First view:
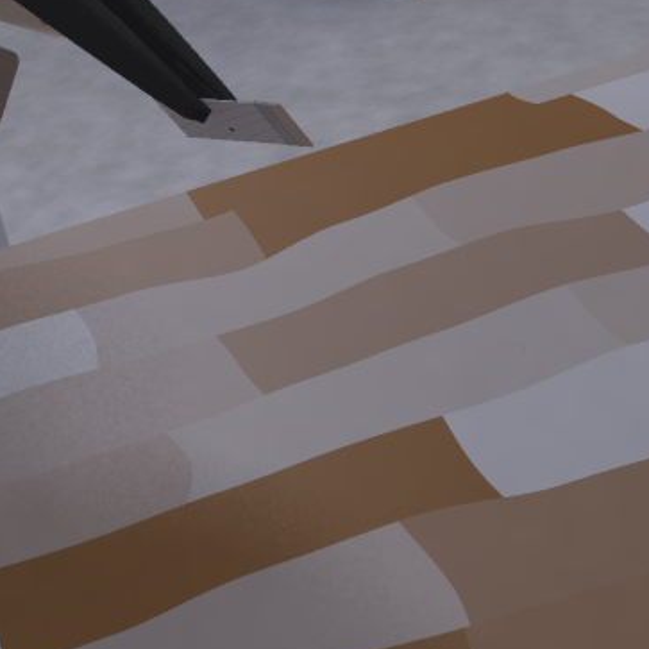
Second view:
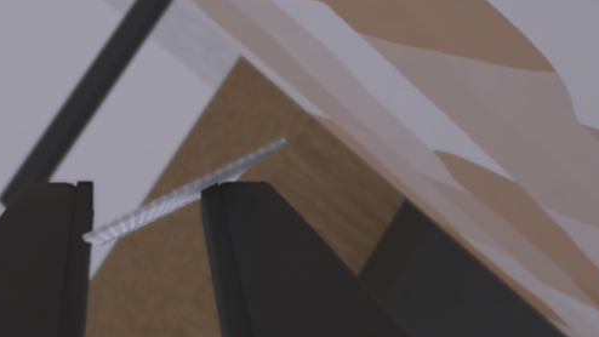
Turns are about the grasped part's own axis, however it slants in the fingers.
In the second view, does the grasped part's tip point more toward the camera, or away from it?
away
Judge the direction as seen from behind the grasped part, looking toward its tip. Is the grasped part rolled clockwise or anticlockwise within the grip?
anticlockwise
